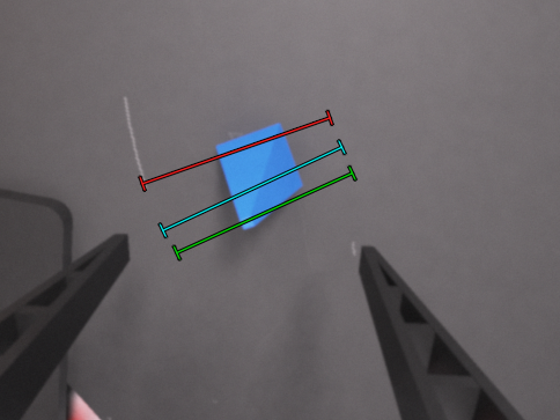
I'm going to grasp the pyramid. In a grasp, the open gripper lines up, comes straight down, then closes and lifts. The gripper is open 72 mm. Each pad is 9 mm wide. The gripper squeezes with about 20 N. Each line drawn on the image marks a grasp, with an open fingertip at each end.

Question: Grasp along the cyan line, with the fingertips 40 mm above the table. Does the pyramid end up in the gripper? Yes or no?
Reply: Yes
